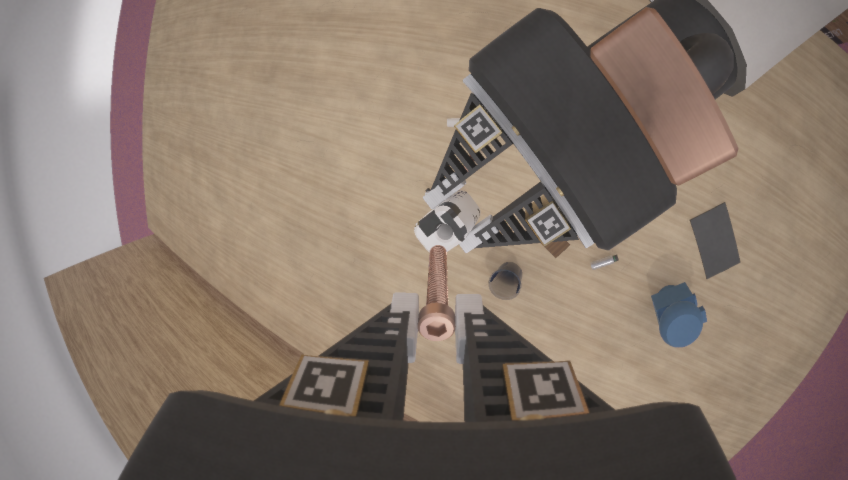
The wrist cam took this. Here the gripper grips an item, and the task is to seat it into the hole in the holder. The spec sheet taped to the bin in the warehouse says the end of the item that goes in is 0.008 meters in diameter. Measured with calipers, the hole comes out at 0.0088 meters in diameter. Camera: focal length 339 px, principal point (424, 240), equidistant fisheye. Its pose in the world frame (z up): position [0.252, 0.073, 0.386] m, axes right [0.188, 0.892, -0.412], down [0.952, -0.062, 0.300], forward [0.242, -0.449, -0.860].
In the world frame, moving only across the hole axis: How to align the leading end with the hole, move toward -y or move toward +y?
-y
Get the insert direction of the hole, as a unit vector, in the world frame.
[-0.08, -0.04, -1.00]
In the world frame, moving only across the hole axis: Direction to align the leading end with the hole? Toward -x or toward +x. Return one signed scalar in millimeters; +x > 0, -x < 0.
-2.6
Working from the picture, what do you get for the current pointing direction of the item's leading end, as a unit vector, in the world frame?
[-0.20, -0.33, -0.92]
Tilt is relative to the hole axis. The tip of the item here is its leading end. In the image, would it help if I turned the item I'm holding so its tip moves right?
Yes
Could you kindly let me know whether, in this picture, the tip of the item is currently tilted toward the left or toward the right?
The tip is tilted toward the left.
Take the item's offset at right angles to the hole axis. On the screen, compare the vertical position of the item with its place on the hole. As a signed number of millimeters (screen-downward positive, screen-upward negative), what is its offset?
+1.8 mm
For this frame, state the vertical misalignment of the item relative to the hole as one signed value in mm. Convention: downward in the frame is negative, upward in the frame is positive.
-1.8 mm
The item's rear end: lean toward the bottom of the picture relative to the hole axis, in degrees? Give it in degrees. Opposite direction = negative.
3
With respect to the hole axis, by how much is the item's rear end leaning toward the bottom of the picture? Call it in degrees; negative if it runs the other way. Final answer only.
3
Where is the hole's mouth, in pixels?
(443, 232)
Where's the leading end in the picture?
(438, 252)
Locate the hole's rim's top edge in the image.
(444, 224)
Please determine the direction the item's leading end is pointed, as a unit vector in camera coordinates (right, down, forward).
[0.05, -0.45, 0.89]
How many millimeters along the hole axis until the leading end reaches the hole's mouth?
18.6 mm
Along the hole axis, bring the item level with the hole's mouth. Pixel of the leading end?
(450, 236)
